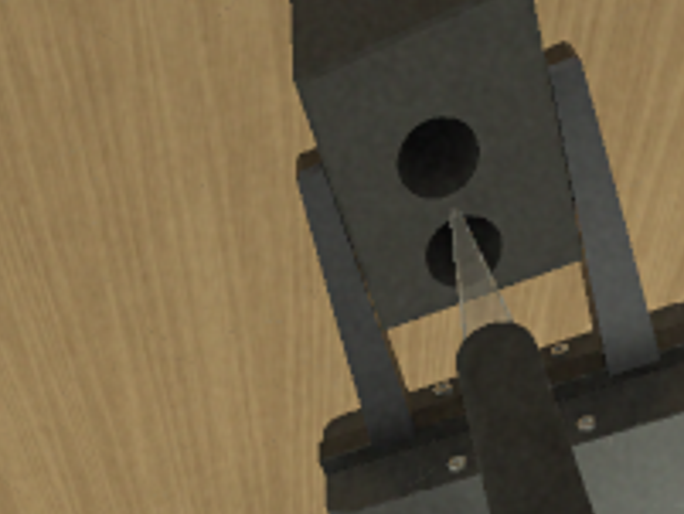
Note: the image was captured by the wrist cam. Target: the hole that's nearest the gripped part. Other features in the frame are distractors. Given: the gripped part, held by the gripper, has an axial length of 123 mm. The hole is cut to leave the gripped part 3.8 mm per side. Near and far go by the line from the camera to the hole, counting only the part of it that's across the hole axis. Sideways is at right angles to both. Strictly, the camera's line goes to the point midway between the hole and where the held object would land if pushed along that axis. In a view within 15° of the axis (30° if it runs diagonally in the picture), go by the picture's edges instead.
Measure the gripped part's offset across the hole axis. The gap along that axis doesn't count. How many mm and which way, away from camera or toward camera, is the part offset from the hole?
2 mm away from the camera.
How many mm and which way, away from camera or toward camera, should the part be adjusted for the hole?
2 mm toward the camera.
